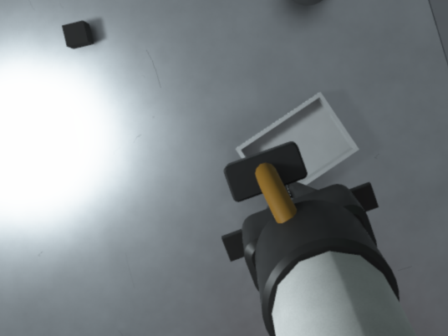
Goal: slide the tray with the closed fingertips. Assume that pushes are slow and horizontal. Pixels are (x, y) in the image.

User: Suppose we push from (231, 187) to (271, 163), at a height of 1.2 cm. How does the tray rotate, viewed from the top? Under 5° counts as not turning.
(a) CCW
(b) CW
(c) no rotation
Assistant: c
